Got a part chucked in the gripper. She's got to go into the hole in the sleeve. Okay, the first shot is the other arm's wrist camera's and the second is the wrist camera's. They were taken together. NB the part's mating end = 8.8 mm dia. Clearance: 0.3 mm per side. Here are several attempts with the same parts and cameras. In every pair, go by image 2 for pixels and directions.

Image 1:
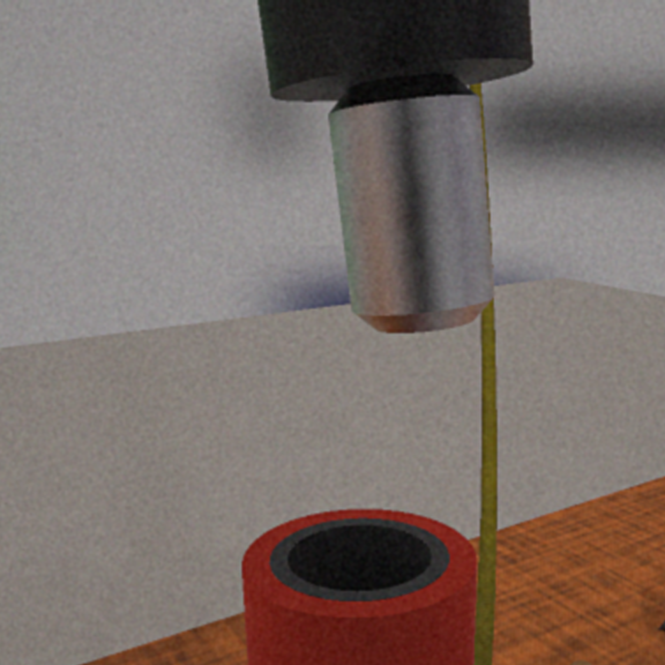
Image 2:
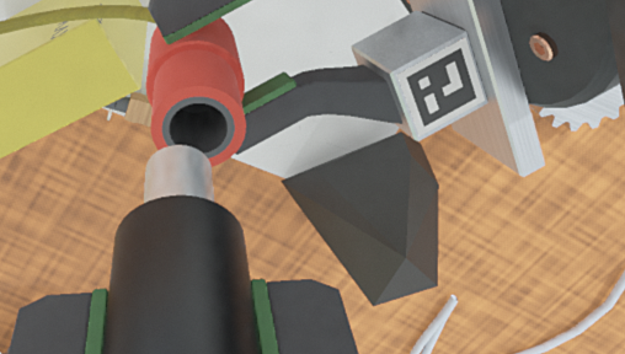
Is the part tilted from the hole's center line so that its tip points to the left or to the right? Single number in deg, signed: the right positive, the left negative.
0

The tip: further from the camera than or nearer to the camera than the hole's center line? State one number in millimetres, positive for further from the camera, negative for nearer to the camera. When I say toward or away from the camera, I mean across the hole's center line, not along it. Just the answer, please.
-3.3

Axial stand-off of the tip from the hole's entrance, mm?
15.1 mm

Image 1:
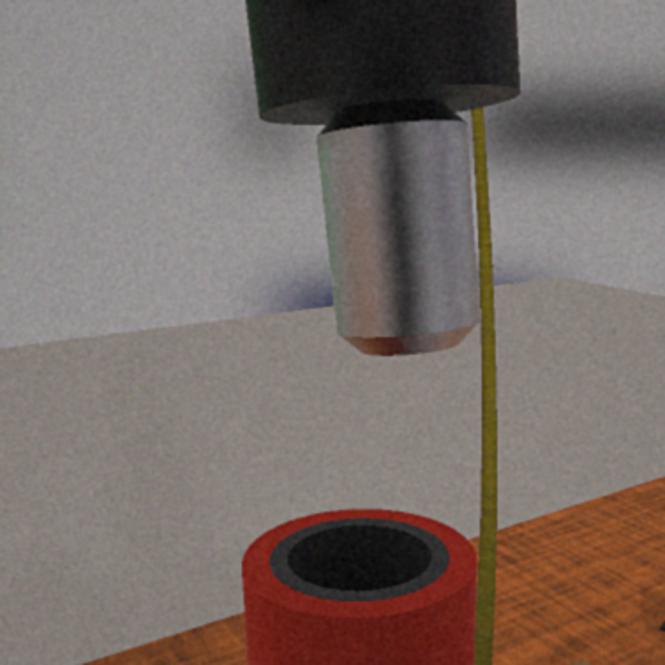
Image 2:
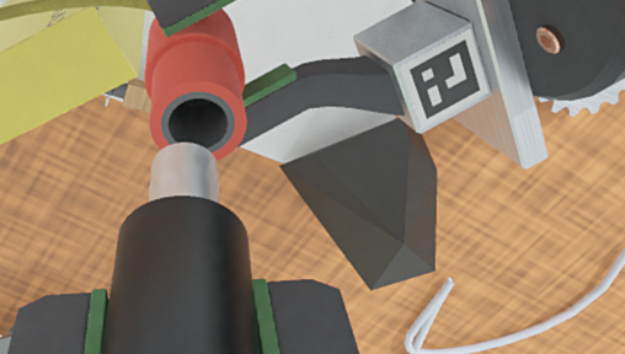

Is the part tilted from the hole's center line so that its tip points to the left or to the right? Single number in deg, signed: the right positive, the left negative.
2

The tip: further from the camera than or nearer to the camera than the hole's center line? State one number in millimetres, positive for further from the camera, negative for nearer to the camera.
-2.7

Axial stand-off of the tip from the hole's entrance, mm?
13.8 mm
